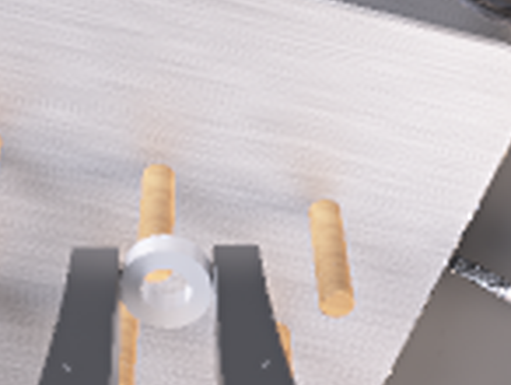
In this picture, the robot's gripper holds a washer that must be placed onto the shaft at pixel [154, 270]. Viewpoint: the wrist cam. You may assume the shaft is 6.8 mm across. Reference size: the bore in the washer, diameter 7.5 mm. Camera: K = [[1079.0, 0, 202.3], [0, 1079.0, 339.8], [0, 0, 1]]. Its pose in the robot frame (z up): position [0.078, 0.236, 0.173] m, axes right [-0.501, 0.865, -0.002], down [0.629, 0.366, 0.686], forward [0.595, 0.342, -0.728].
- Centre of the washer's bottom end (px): [167, 273]
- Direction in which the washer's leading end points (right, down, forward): [0.05, -0.59, 0.81]
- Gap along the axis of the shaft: 24.2 mm
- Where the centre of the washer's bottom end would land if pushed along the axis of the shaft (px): [171, 183]
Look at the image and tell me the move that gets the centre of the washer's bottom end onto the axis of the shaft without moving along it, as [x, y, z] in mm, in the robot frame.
[18.5, 6.6, 0.0]
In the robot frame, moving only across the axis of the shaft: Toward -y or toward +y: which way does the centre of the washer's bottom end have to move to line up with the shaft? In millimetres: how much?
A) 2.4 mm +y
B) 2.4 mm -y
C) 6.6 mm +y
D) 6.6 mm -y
C
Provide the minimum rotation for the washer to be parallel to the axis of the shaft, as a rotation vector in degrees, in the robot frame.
[-6, 5, 0]
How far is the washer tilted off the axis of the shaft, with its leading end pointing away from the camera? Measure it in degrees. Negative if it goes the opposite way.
7
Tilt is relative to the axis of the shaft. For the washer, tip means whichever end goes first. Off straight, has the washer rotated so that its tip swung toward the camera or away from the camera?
Away from the camera
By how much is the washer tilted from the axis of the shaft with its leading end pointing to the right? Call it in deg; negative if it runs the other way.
3
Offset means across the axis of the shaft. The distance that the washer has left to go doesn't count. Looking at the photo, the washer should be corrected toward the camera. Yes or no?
No
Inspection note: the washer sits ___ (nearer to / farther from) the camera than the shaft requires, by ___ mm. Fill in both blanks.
Nearer to, 19.5 mm
